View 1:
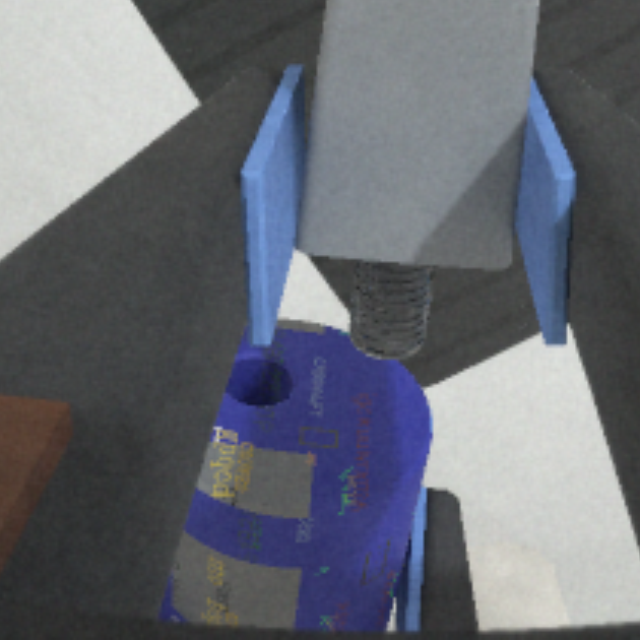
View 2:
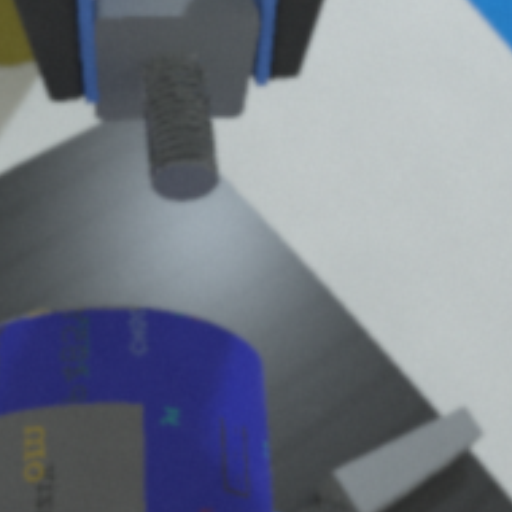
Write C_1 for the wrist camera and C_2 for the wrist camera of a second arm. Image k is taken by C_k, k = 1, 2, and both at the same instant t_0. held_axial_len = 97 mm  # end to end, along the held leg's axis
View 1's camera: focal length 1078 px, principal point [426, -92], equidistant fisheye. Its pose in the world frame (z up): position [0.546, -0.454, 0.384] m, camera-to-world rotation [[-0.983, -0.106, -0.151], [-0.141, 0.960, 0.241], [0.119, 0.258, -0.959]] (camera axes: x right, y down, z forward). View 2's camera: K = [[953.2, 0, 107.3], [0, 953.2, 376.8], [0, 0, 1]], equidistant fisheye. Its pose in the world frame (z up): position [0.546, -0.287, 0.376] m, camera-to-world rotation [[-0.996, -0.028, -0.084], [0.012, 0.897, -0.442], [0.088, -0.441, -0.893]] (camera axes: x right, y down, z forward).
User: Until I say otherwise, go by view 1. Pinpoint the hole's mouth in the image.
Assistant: [258, 378]

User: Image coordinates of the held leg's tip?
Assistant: [386, 336]

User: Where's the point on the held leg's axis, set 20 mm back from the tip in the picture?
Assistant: [401, 210]

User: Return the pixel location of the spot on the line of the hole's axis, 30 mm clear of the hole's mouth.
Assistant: [272, 221]

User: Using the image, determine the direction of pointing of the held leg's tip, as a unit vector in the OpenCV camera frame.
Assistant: [-0.11, 0.95, 0.30]

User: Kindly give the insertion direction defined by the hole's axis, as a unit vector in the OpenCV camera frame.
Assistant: [-0.15, 0.94, 0.30]

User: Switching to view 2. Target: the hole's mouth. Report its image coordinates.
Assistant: [68, 387]

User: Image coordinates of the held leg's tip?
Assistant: [185, 183]

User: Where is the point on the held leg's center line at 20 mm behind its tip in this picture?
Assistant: [173, 76]

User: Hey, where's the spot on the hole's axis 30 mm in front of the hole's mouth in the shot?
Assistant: [70, 209]

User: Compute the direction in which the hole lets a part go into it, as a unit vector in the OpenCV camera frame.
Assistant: [0.01, 0.92, -0.39]

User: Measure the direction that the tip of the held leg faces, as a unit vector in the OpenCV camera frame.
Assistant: [0.04, 0.92, -0.39]

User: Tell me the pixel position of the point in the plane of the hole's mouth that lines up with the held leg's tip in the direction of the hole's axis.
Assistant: [193, 342]

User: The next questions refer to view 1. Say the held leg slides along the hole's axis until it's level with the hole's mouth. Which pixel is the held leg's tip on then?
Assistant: [364, 462]

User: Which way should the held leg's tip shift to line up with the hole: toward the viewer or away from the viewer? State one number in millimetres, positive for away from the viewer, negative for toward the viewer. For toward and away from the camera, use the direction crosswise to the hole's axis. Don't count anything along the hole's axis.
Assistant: 14.8

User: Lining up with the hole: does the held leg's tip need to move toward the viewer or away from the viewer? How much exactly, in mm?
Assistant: Away, 14.8 mm

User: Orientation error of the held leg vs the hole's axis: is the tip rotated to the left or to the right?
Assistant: Right

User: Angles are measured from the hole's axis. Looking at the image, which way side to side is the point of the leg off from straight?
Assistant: Right

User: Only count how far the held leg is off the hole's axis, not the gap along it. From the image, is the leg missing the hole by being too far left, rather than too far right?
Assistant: No

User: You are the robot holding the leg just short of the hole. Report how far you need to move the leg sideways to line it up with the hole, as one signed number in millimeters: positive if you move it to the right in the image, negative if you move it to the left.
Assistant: -16.9 mm

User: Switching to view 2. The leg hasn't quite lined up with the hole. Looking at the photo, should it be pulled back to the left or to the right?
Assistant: It should be pulled back to the left.
